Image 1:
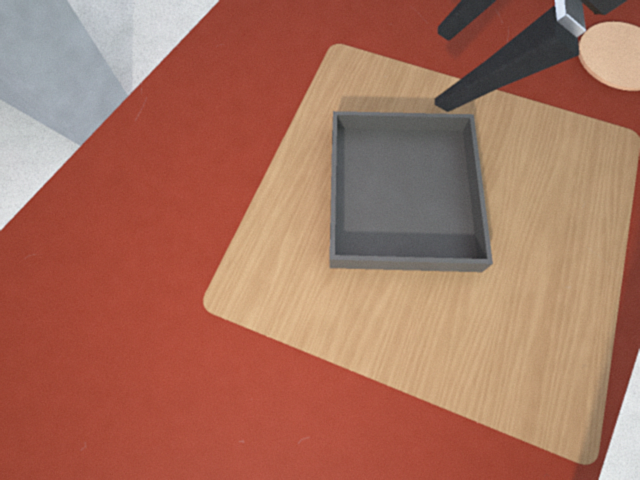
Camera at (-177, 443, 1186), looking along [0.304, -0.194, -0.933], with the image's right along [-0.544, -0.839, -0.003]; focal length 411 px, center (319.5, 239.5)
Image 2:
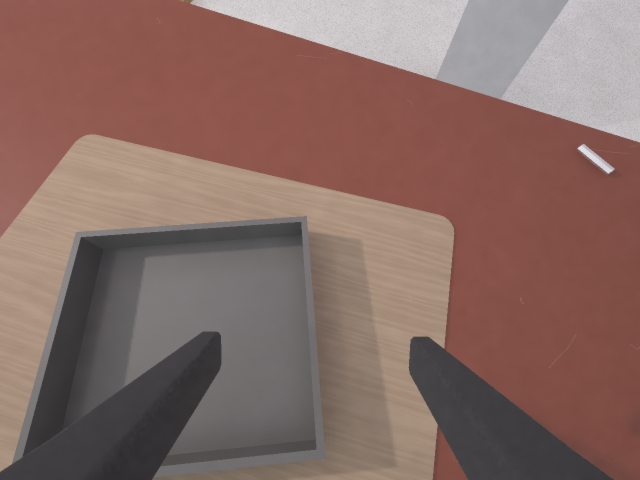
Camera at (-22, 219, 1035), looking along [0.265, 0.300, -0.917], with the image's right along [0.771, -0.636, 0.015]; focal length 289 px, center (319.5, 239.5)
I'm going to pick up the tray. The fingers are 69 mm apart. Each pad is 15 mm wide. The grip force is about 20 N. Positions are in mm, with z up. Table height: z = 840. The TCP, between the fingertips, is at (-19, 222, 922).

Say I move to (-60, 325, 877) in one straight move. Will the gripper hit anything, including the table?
No

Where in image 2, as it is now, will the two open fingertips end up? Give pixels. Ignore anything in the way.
(88, 254) and (208, 257)

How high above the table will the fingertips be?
37 mm

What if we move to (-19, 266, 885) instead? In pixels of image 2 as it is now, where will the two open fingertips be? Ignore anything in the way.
(197, 285) and (328, 288)

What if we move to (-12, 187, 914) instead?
(297, 419) and (488, 423)

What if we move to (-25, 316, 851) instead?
(171, 247) and (272, 249)

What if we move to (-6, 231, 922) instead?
(238, 309) and (417, 313)

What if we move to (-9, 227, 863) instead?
(262, 336) and (384, 339)

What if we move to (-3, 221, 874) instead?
(275, 335) and (405, 338)

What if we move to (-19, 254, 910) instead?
(189, 290) and (348, 294)
